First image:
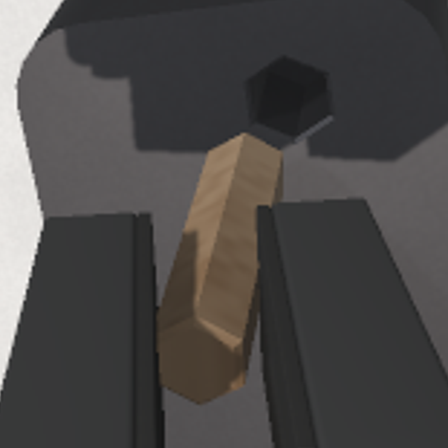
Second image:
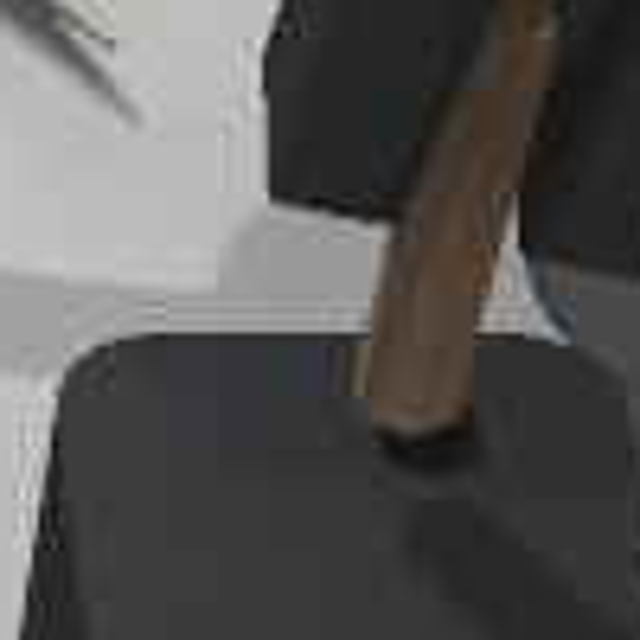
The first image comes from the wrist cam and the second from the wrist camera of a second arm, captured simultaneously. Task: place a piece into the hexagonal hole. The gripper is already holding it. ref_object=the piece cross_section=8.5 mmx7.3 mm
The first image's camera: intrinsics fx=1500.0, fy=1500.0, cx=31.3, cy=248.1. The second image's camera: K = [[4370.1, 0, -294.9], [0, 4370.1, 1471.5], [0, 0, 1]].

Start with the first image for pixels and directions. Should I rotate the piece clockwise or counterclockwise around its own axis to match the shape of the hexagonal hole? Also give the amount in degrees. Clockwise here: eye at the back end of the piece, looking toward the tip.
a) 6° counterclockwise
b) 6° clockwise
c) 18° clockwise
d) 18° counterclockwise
a
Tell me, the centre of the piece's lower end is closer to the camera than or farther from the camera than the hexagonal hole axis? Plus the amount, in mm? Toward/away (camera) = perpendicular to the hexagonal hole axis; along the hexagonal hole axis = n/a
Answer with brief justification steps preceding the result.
The first image: tip at (246, 168), hexagonal hole at (289, 100)
The second image: tip at (403, 402), hexagonal hole at (432, 433)
Let g be the gap along the axis, d the offset away from the first image's camera, and s the offset to the right in the first image
s ≈ -2.5 mm
In the first image it looks 7.5 mm out along the axis: 0.39 g + 0.92 d + 0.02 s = 7.5
In the second image it looks 1.7 mm out along the axis: 0.73 g - 0.69 d - 0.02 s = 1.7
Solving: g = 7.2 mm, d = 5.2 mm
=> 5.2 mm farther
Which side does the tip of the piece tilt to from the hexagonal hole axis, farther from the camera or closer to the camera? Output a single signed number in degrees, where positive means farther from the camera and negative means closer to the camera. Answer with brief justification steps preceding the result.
If it were straight, the piece would be seen about 26° from end-on
It's seen about 26° from end-on
Its back end leans 26 - 26 = 0°
=> 0
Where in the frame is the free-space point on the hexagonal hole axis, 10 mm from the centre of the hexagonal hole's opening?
(280, 140)
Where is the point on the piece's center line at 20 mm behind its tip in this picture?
(222, 265)
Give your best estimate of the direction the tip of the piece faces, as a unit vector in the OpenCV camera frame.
[0.23, -0.47, 0.85]
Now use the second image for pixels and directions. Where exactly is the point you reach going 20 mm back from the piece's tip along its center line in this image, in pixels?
(456, 192)
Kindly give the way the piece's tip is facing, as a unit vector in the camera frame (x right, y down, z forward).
[-0.05, 0.53, 0.85]
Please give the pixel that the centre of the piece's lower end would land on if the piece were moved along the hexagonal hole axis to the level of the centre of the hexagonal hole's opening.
(386, 471)
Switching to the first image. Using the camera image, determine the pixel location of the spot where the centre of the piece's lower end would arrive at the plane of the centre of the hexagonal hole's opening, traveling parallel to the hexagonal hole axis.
(254, 139)
